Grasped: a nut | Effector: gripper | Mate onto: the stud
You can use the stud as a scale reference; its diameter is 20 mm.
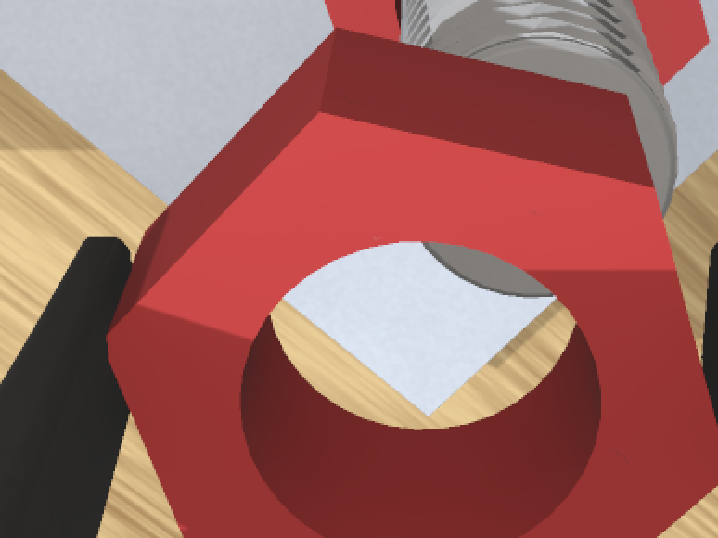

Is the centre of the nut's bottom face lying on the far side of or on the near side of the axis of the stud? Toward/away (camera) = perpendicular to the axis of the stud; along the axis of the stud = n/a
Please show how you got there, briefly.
Leading end at [423, 290], stud at [537, 175]
Gap along the axis ≈ 8.5 mm
Pushed straight on, it lands at [423, 236]
Its miss has a component of 52.2 px to the far side
Scale that way ≈ 13.29 px/mm
Offset = 52.2 / 13.29 = 3.9 mm
=> far side
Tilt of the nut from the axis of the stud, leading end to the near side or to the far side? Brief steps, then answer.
Leading end at [423, 290]
10 mm back along its center line: [421, 356]
If it were straight, that would be at [423, 362]
The difference has a component of 6.2 px to the near side
At about 14.51 px/mm, that's 6.2 / 14.51 = 0.4 mm
Its rear end leans asin(0.4 / 10) = 2° that way, so its leading end points to the far side
=> far side
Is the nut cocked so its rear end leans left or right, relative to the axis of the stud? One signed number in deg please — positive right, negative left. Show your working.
Leading end at [423, 290]
10 mm back along its center line: [421, 356]
If it were straight, that would be at [423, 362]
The difference has a component of 1.4 px left
At about 16.44 px/mm, that's 1.4 / 16.44 = 0.1 mm
Its rear end leans asin(0.1 / 10) = 1° that way, so its leading end points right
=> -1
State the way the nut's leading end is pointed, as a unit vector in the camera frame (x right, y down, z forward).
[0.01, -0.44, 0.90]
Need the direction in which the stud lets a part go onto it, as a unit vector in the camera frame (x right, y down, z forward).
[0.00, -0.47, 0.88]
